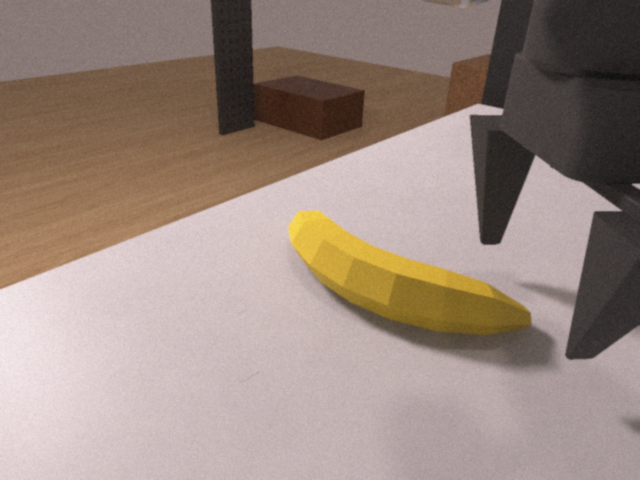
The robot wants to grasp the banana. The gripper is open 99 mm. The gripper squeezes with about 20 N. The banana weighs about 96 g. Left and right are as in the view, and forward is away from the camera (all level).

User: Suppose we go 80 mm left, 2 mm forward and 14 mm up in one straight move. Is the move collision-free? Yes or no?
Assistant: Yes
